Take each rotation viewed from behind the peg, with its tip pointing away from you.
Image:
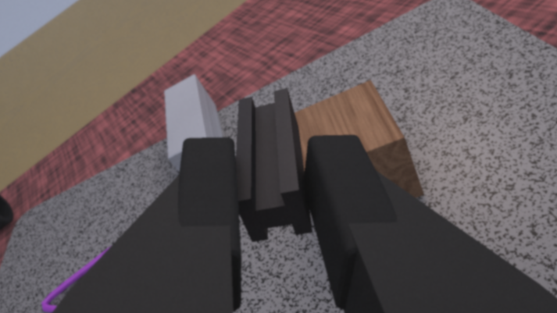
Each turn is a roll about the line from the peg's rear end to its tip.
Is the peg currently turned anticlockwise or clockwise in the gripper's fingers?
Anticlockwise
